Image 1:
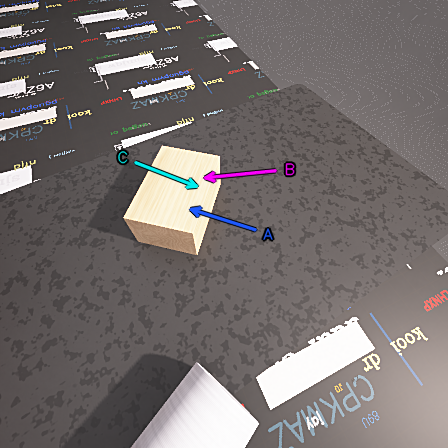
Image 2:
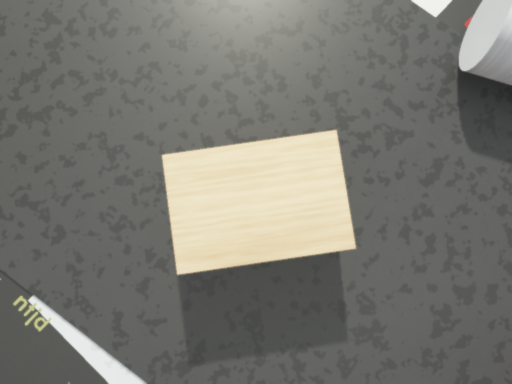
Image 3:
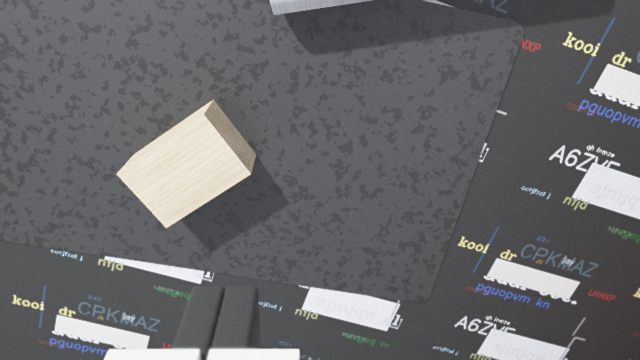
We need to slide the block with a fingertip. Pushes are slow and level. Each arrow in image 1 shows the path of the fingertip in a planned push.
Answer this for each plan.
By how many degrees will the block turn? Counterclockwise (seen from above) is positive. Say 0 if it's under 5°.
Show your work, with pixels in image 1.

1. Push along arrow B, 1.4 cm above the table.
Center of mass: (179, 198)
Path: (275, 170) to (205, 177)
Looking along the push, its line passes 2.2 cm right of the center of mass.
Pushing on the right turns it counterclockwise.
Answer: 18
